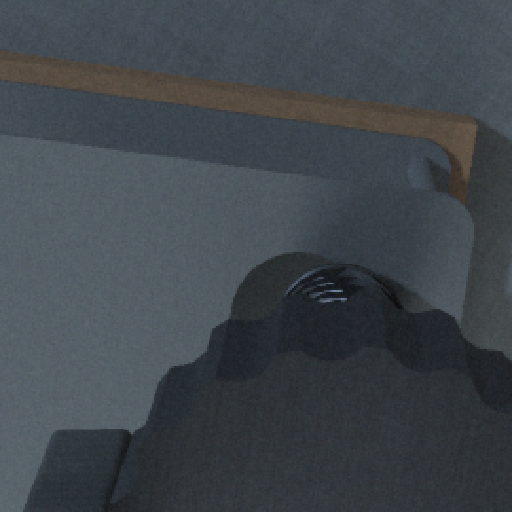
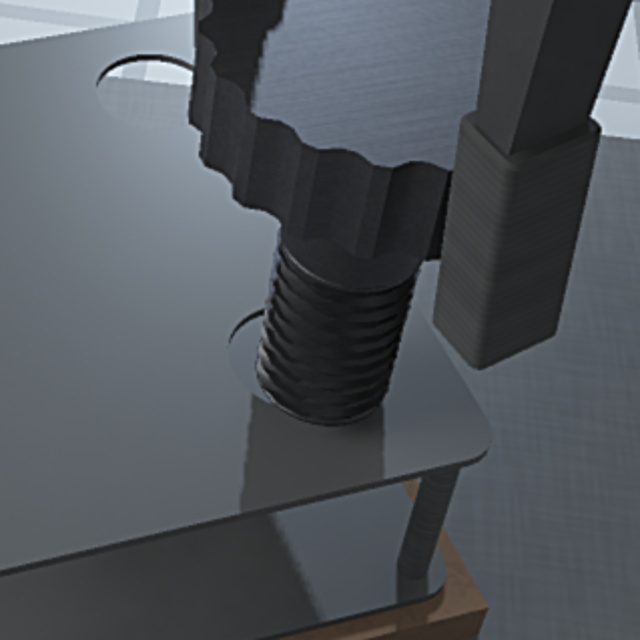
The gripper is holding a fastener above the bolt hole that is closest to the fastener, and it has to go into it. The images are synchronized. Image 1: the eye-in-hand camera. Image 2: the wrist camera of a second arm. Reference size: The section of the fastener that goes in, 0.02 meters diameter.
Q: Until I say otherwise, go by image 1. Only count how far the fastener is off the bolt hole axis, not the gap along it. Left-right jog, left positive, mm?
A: 6.2 mm

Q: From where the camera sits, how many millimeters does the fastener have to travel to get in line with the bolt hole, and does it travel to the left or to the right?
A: 6.2 mm, to the left

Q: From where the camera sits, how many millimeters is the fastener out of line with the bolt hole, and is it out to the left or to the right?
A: 6.2 mm, to the right
